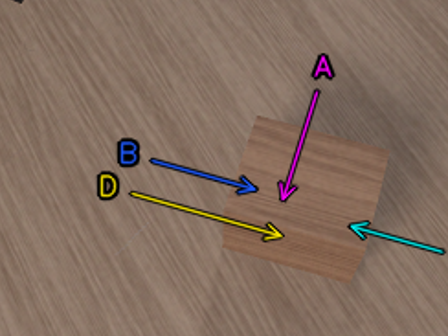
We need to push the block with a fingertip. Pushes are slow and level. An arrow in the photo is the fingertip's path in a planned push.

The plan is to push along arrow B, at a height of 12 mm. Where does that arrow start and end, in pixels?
From (152, 160) to (254, 189)

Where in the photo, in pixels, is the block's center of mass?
(303, 200)

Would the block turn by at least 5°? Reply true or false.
false
